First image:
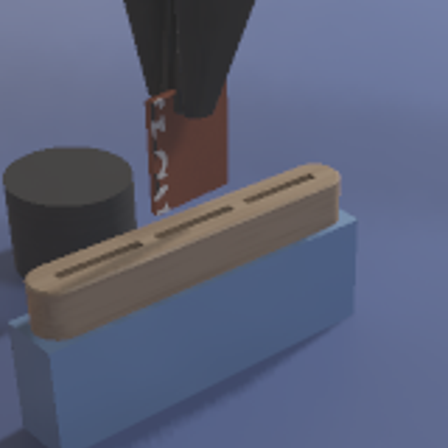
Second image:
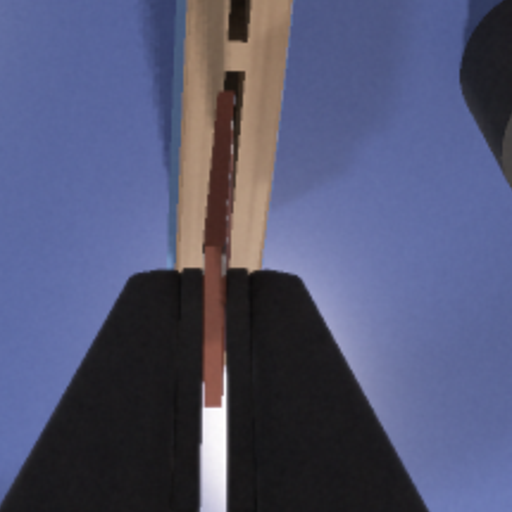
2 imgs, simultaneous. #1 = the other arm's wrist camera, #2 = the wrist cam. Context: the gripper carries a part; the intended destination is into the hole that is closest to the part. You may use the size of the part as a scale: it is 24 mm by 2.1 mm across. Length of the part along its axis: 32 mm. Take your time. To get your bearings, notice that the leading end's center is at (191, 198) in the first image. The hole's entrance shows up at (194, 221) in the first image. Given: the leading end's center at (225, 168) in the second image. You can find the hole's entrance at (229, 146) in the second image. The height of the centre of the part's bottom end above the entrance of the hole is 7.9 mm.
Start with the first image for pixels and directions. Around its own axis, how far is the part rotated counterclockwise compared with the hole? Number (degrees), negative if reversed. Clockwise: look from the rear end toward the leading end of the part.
3
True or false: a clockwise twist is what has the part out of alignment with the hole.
False
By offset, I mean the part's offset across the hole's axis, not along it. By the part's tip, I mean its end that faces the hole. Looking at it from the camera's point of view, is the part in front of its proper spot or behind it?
front
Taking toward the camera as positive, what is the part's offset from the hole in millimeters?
1.4 mm
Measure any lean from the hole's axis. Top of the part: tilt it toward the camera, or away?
Away
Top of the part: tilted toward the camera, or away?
Toward
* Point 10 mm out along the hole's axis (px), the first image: (193, 188)
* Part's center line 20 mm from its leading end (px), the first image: (188, 130)
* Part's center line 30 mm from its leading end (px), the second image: (214, 322)
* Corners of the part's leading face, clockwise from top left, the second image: (217, 90), (234, 90), (231, 238), (216, 238)
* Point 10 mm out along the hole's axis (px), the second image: (230, 186)
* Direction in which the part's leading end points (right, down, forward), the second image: [0.05, -0.44, 0.90]
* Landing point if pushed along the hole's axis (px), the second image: (224, 138)
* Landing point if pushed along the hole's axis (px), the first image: (192, 224)
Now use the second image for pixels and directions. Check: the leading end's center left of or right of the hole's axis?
Left
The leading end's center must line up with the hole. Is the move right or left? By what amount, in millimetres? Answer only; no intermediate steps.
Right, 0.6 mm
